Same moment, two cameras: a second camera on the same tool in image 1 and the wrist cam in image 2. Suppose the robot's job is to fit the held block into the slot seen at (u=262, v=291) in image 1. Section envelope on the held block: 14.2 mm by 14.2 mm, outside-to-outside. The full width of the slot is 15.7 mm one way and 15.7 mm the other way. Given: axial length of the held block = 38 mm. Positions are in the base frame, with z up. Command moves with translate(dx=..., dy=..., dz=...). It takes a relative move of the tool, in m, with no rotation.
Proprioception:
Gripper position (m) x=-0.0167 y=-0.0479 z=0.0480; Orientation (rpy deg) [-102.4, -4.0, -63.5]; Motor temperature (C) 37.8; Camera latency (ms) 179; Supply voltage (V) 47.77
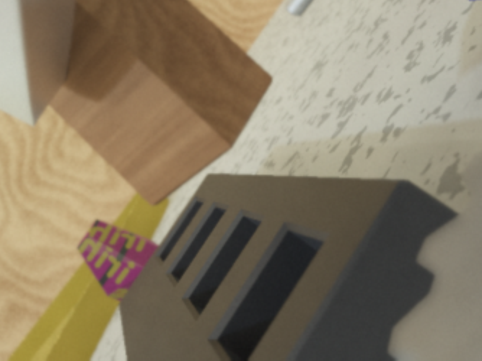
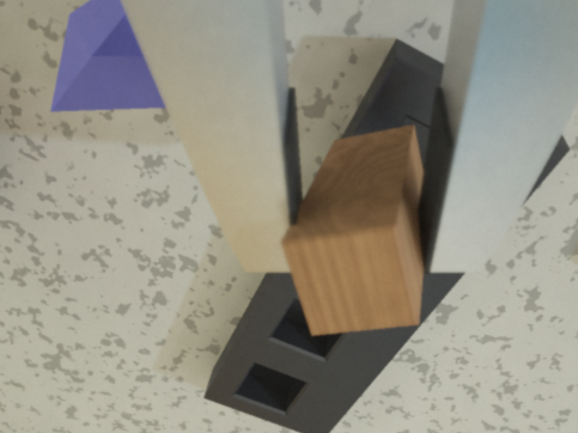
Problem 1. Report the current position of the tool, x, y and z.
x=-0.0167 y=-0.0479 z=0.0480
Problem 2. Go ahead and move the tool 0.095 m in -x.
translate(dx=-0.0950, dy=0.0000, dz=0.0000)
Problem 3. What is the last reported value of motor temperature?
37.8 C
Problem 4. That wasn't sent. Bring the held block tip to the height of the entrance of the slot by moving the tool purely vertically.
translate(dx=0.0000, dy=0.0000, dz=-0.0132)
